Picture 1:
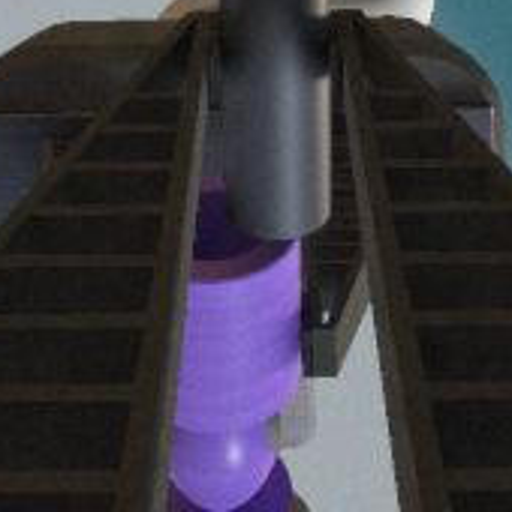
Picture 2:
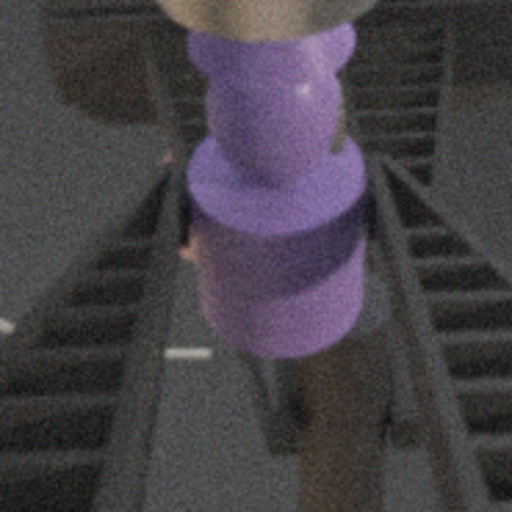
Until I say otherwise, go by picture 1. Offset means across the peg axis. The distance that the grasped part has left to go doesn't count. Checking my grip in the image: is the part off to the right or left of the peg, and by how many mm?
Left, 8 mm
